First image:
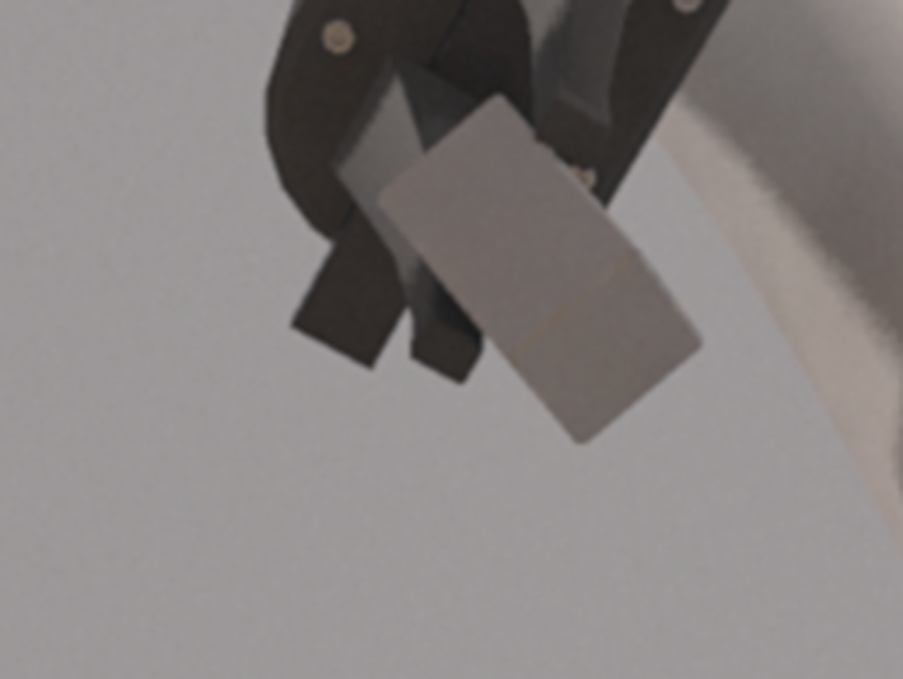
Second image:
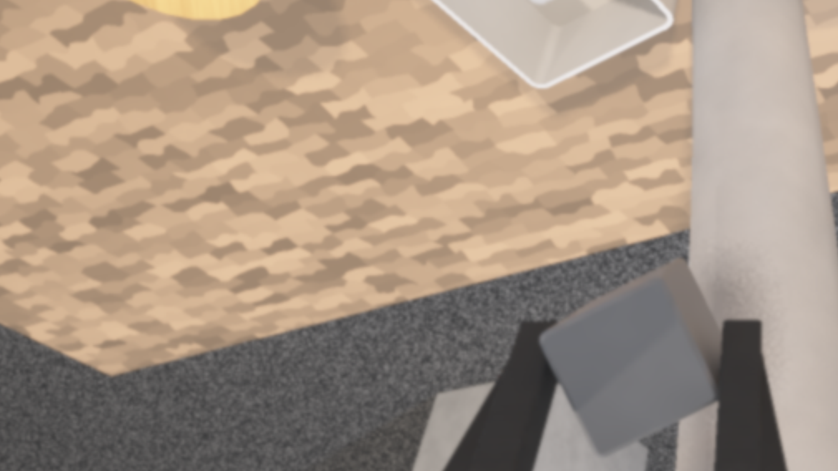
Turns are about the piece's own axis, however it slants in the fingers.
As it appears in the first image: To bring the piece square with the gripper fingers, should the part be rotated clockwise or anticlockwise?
anticlockwise

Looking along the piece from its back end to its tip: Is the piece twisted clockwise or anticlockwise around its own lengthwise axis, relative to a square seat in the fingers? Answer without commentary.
anticlockwise
